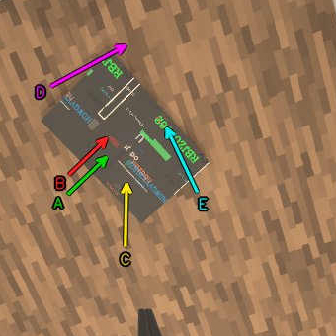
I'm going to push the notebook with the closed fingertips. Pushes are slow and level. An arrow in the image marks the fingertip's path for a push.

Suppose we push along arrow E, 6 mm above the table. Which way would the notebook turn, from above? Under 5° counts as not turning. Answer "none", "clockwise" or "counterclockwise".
counterclockwise

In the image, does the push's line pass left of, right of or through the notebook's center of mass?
Right of it

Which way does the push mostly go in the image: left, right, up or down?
up

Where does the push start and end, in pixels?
From (196, 191) to (167, 128)
